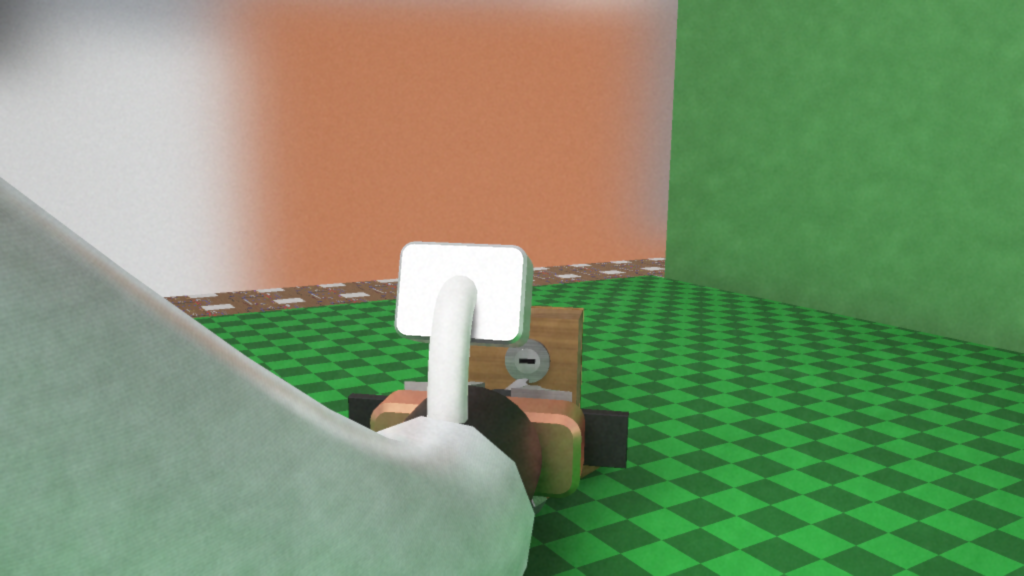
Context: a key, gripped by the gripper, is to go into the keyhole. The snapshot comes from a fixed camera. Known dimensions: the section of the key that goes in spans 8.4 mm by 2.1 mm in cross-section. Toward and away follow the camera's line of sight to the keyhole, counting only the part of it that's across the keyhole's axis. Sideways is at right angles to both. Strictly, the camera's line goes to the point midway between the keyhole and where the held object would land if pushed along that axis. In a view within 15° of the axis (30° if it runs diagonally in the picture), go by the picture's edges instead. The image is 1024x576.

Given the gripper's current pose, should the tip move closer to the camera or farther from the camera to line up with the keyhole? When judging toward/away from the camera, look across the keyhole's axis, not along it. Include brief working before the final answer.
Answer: Tip at (526, 380), keyhole at (527, 361)
Gap along the axis ≈ 14.9 mm
Pushed straight in, it lands at (530, 373)
Its miss has a component of 8.8 px farther from the camera
Scale that way ≈ 1.72 px/mm
Offset = 8.8 / 1.72 = 5.1 mm
=> closer

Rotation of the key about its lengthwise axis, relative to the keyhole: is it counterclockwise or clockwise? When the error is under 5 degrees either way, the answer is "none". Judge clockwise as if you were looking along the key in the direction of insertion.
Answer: none

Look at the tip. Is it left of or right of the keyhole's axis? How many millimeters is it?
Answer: right, 4.9 mm

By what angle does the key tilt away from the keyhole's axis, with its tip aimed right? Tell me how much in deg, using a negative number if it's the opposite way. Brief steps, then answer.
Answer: Tip at (526, 380)
20 mm back along its center line: (514, 390)
If it were straight, that would be at (520, 391)
The difference has a component of 6.3 px left
At about 1.95 px/mm, that's 6.3 / 1.95 = 3.2 mm
Its rear end leans asin(3.2 / 20) = 9° that way, so its tip points right
=> +9

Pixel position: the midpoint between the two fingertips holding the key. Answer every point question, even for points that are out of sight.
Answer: (505, 394)

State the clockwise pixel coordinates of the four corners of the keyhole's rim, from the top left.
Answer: (519, 358), (535, 359), (535, 364), (519, 363)

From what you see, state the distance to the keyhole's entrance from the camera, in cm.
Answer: 45.2 cm

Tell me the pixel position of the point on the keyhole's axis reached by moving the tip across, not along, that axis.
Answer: (523, 368)
